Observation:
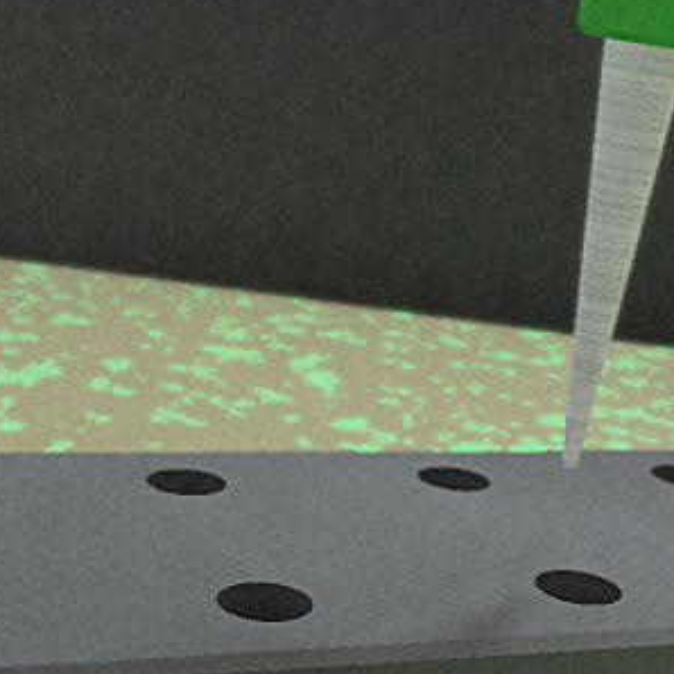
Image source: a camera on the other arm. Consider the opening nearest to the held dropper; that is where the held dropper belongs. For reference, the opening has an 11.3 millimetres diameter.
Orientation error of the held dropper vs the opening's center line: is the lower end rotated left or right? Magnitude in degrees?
left, 1.7°
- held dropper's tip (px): (568, 465)
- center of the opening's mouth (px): (578, 587)
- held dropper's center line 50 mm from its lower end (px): (643, 63)
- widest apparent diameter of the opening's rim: 88 px
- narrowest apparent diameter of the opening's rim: 32 px
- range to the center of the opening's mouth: 18.8 cm
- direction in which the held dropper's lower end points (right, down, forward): [-0.15, 0.95, 0.28]
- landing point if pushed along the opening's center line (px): (551, 580)
